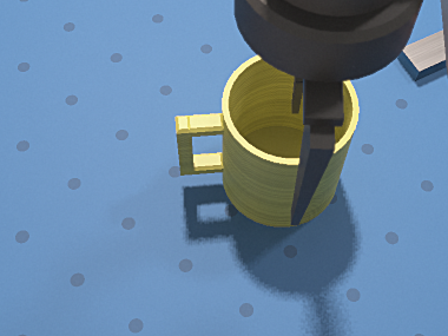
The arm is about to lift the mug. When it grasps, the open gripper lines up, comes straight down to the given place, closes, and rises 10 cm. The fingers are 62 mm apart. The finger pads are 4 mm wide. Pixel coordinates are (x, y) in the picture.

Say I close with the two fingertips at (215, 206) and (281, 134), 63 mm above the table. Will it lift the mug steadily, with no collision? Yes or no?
Yes
